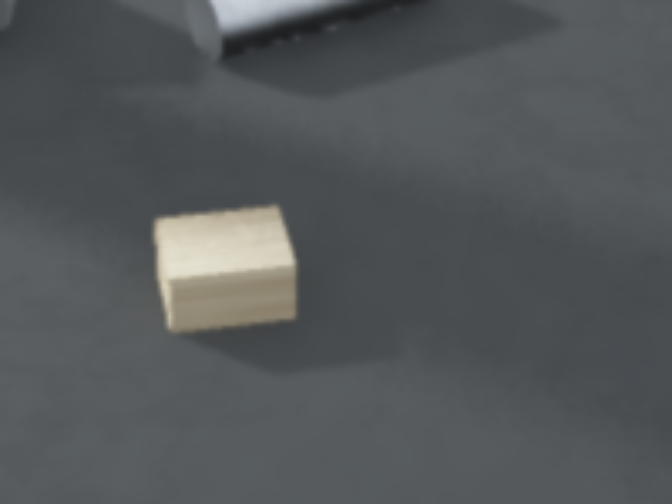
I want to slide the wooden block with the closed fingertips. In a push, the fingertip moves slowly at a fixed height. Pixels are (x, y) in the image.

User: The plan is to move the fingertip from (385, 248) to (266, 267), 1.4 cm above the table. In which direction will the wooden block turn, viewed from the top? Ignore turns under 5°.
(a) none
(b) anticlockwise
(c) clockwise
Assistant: c
